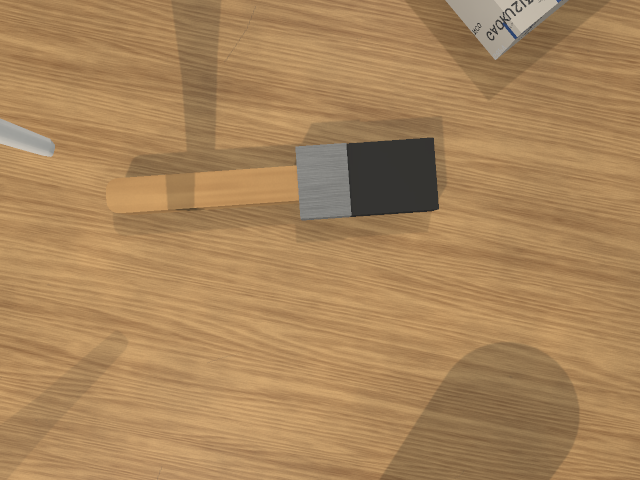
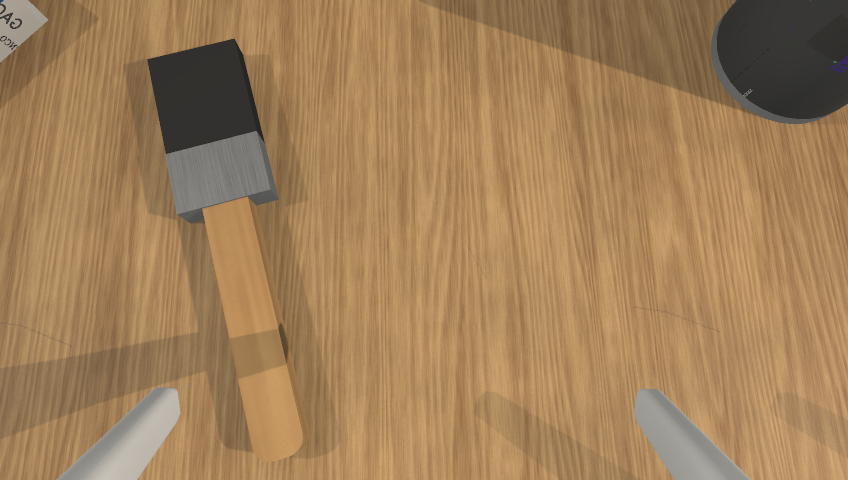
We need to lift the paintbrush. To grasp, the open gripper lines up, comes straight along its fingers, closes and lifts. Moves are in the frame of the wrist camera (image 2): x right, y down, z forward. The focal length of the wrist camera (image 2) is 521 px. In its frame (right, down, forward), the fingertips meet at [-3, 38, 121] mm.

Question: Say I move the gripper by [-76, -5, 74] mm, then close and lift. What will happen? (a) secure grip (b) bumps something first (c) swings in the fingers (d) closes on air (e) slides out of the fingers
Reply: a
